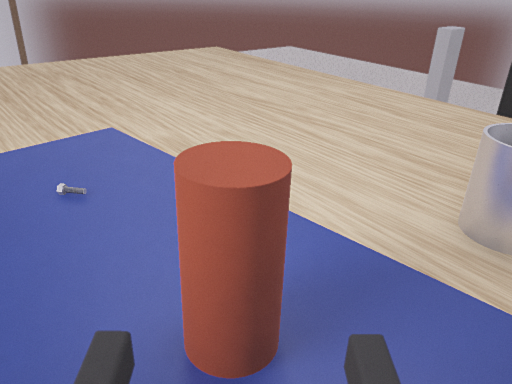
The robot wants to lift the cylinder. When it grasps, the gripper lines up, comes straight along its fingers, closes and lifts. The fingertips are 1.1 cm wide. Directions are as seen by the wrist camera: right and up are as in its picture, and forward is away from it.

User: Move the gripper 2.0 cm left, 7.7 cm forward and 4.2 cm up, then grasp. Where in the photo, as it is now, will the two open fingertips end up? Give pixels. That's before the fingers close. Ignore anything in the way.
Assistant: (136, 197) and (268, 200)

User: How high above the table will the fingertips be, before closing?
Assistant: 10.1 cm

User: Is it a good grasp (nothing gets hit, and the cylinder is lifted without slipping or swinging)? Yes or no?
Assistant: No
